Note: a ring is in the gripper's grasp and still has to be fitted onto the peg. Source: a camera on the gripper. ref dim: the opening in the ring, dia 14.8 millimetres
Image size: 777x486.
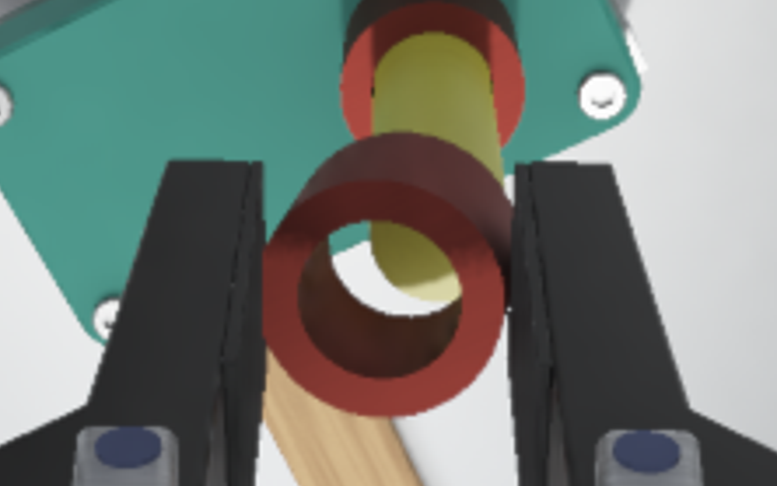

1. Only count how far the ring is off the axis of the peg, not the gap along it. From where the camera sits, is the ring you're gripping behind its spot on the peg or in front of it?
In front

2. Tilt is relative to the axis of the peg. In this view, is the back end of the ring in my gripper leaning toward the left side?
Yes

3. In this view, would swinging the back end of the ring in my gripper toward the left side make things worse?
Yes

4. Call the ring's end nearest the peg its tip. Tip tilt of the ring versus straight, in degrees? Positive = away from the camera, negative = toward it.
+5°

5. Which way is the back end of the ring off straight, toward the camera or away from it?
Toward the camera, by 5°.

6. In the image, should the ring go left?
No

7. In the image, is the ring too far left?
Yes

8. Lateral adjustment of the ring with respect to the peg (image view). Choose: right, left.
Right
